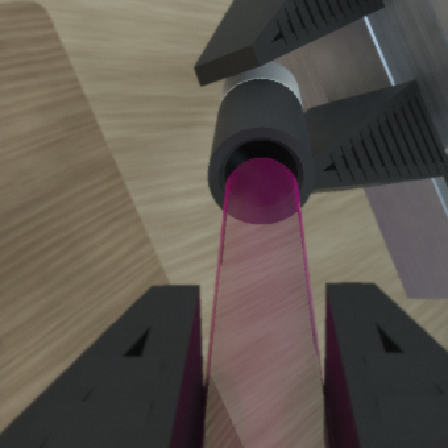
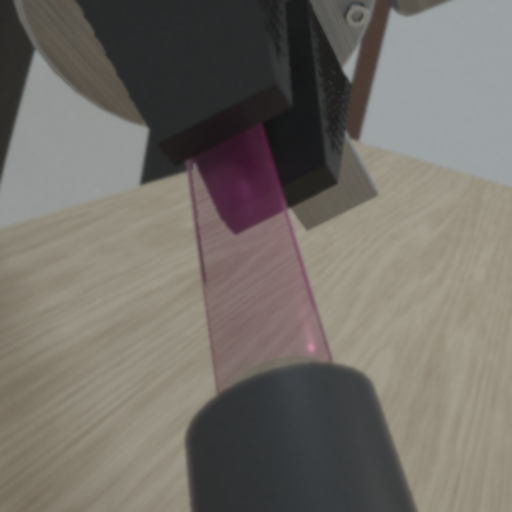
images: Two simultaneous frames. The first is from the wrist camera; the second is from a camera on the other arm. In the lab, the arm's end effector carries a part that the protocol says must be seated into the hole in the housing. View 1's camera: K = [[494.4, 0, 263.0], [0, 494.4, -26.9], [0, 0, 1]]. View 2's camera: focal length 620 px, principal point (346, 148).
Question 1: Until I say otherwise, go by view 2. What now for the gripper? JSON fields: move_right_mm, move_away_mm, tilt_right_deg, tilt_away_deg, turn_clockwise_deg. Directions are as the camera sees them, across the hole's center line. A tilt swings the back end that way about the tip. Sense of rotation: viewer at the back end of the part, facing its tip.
{"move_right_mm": -0.1, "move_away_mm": 0.1, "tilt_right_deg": 0, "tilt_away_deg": 0, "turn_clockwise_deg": 0}
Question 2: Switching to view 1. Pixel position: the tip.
(261, 187)
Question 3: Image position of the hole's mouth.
(261, 177)
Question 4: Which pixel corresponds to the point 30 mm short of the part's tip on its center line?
(264, 411)
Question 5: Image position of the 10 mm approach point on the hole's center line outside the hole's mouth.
(261, 223)
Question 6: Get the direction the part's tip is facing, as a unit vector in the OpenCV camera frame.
[-0.01, -0.18, 0.98]
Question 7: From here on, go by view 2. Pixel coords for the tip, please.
(278, 389)
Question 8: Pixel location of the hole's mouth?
(284, 421)
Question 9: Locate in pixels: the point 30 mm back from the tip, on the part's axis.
(230, 168)
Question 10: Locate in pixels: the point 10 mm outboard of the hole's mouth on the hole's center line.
(262, 322)
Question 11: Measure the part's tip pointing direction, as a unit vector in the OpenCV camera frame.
[0.28, 0.61, -0.75]
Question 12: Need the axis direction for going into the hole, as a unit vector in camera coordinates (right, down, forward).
[0.28, 0.61, -0.75]
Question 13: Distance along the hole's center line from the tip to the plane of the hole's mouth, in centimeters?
0.28 cm
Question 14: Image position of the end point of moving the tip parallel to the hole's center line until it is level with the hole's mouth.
(285, 420)
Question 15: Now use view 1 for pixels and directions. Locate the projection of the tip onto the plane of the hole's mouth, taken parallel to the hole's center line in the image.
(261, 175)
